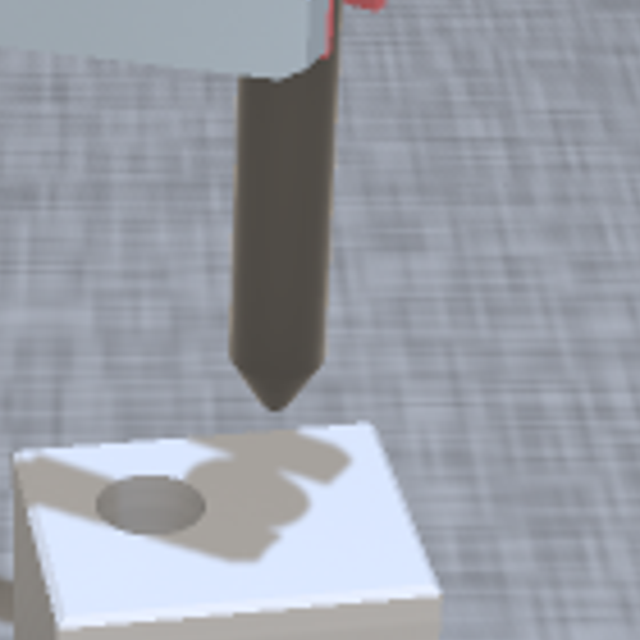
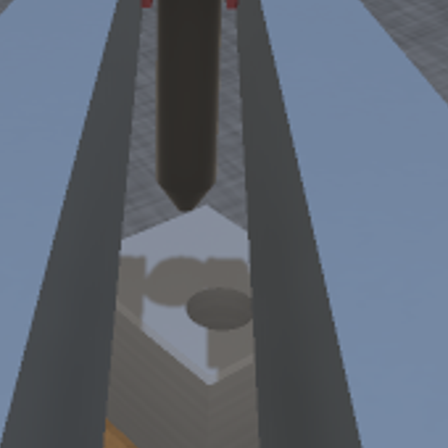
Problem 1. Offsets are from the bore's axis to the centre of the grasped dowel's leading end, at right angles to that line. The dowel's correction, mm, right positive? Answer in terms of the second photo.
5 mm
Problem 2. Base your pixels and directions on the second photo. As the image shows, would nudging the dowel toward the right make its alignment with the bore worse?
No
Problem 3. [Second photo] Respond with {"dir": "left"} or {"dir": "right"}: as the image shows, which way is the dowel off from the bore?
{"dir": "left"}
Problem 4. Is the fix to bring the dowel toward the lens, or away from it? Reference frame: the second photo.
Toward the lens, 9 mm.
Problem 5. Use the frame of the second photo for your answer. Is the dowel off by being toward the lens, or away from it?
Away from the lens, 9 mm.
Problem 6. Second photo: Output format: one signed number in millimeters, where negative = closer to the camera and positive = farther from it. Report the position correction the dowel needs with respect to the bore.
-9
